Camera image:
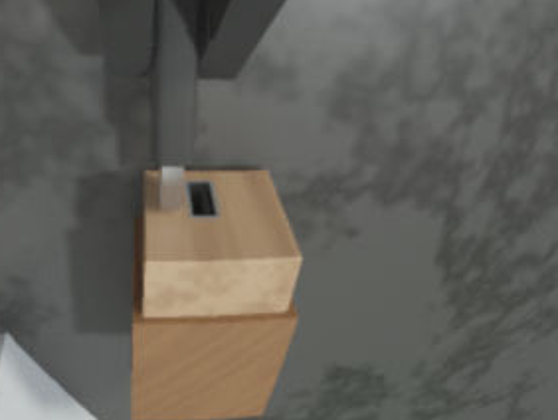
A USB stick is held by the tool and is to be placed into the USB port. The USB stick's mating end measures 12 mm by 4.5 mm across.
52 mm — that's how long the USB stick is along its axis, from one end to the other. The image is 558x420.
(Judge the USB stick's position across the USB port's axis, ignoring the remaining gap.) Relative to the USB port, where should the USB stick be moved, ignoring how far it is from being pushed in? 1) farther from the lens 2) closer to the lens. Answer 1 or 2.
1

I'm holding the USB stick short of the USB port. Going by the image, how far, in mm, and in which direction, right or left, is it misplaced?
6.9 mm, left

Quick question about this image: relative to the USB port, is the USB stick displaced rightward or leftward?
It's displaced leftward.

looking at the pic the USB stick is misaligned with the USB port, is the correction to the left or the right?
to the right

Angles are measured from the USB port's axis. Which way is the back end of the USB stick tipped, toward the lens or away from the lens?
Toward the lens
